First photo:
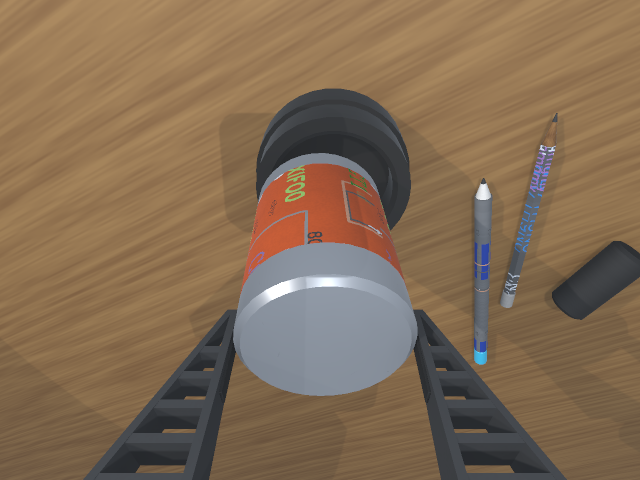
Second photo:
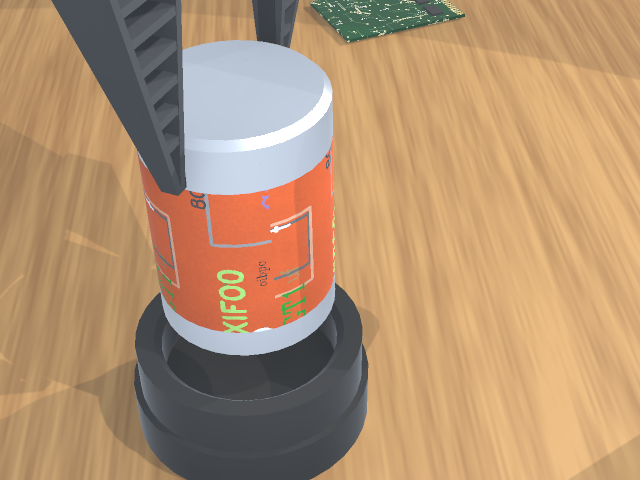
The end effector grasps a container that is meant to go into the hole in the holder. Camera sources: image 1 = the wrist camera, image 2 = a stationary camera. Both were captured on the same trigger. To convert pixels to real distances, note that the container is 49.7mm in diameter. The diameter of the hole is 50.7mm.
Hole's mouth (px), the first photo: (333, 193)
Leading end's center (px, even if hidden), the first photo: (319, 207)
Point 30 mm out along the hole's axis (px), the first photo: (334, 235)
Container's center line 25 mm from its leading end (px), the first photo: (321, 243)
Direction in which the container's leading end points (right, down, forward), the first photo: [-0.04, -0.60, 0.80]
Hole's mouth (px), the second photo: (249, 330)
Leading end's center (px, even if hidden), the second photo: (249, 297)
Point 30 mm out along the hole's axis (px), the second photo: (243, 249)
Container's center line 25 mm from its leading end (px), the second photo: (243, 231)
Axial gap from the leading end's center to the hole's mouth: 7 mm
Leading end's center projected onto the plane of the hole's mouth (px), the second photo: (250, 315)
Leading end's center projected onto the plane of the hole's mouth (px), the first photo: (319, 198)

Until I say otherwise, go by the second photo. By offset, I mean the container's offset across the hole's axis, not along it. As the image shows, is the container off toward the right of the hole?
Yes

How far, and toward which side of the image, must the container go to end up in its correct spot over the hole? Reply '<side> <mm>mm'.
left 1mm

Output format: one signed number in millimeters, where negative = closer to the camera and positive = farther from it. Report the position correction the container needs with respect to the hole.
-6

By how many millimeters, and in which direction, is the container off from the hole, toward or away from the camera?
6 mm away from the camera

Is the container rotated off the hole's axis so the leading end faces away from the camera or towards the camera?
Away

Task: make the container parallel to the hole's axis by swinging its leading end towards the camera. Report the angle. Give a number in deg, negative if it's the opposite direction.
2

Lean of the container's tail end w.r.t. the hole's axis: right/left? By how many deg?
Left, 1 deg

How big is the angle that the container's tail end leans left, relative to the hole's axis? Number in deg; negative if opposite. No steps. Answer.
1

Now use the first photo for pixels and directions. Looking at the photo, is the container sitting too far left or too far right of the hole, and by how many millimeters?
Too far left, 6 mm

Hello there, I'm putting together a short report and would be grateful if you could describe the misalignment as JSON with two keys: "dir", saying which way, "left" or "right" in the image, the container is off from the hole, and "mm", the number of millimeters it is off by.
{"dir": "left", "mm": 6}
